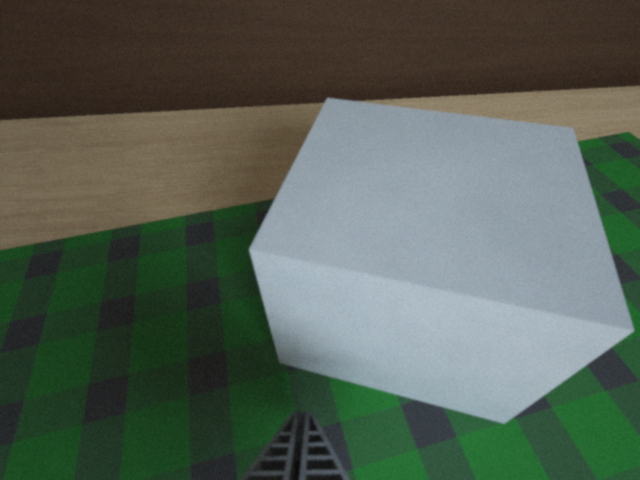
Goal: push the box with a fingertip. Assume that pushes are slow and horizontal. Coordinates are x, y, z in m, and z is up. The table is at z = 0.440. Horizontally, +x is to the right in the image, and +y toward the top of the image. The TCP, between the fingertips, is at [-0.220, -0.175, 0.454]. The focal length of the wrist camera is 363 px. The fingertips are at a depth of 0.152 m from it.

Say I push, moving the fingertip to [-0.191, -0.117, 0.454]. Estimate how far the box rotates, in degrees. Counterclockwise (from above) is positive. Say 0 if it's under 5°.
-13

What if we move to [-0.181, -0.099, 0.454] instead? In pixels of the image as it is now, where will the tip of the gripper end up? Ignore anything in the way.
[377, 274]

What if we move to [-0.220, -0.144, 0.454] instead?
[304, 353]

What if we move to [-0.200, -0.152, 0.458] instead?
[348, 366]
